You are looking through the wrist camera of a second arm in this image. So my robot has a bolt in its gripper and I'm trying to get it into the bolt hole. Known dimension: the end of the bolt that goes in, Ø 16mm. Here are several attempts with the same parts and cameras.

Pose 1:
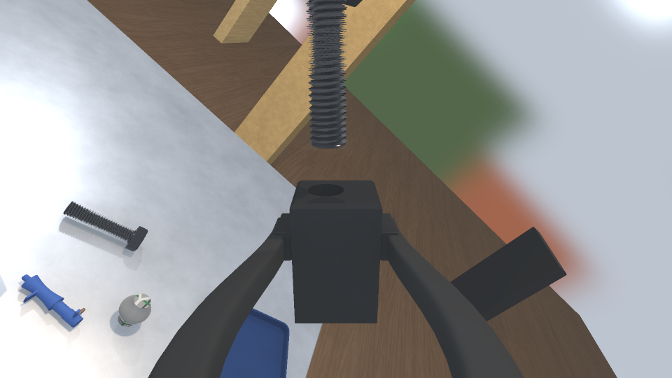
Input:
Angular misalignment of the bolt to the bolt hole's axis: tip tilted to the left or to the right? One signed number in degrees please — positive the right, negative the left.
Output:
0
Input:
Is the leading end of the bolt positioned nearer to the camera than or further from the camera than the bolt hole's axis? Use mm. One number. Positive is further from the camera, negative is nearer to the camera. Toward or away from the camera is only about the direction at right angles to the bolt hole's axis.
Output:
-1.4
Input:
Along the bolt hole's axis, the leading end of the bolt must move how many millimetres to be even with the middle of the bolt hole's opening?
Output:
21.3 mm

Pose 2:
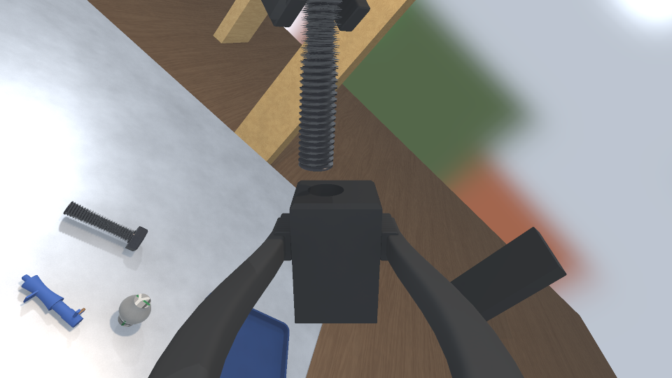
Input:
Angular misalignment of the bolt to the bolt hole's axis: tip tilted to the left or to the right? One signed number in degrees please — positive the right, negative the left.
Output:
-3
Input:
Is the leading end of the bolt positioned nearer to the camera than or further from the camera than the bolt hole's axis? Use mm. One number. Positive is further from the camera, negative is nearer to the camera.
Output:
1.2
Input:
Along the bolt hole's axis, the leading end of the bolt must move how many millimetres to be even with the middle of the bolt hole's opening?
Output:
11.1 mm

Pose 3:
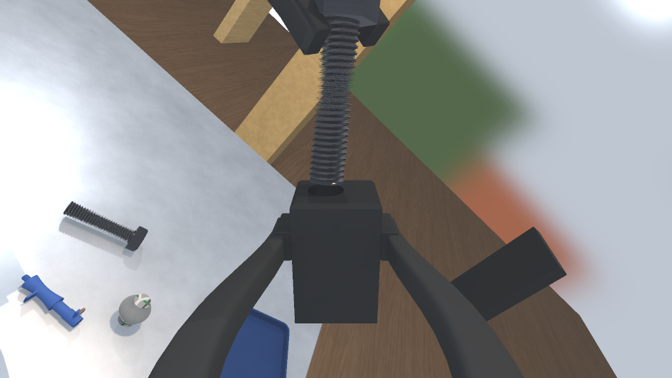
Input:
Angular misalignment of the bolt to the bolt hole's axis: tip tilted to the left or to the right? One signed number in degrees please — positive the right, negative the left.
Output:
-6
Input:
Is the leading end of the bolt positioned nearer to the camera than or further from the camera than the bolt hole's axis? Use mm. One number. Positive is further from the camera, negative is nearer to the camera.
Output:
0.1
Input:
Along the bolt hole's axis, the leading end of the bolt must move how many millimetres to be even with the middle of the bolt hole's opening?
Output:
4.0 mm

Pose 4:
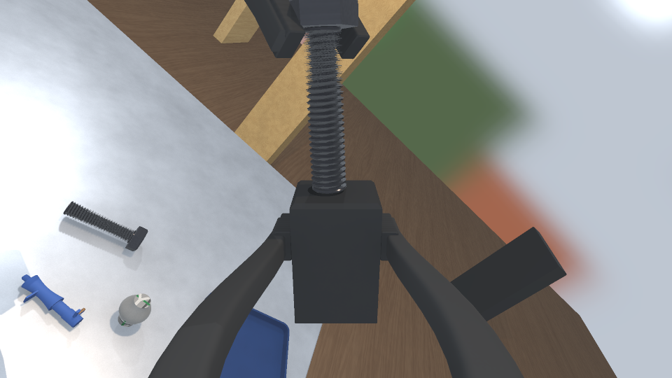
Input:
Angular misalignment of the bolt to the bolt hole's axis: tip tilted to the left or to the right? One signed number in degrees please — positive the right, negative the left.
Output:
2
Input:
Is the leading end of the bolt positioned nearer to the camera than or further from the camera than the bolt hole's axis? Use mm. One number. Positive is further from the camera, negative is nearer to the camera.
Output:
1.2
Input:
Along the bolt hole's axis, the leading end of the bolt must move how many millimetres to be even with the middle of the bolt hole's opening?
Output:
0.4 mm
